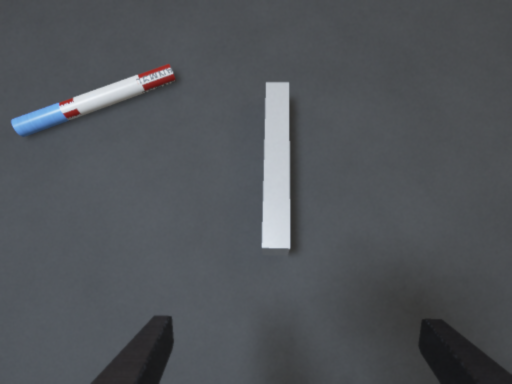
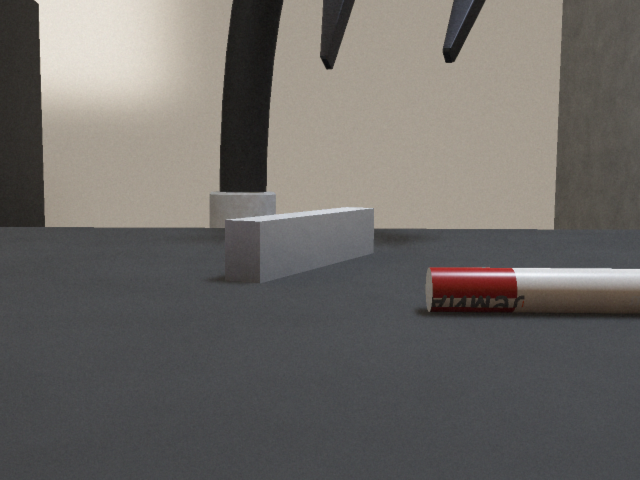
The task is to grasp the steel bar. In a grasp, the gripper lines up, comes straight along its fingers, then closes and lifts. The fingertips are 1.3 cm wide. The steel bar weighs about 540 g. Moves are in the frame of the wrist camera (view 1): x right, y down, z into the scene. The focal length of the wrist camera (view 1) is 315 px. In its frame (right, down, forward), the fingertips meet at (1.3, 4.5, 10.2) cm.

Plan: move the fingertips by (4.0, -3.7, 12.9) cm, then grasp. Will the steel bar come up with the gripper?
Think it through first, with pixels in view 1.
Open fingertips: (272, 202) and (382, 203)
Their height above the table: 1.5 cm
Way in: a finger hits the steel bar at (268, 216).
Answer: No.

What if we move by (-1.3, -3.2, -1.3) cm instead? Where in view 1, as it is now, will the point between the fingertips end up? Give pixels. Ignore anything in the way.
(254, 239)

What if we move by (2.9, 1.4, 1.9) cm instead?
(364, 345)
